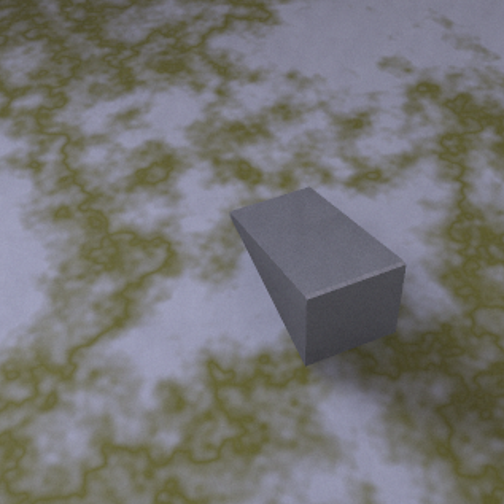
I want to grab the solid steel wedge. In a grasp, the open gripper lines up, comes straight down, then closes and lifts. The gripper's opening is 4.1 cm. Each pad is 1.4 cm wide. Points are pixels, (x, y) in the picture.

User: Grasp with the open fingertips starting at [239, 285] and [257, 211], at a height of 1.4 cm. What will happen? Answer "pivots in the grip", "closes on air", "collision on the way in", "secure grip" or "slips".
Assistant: slips
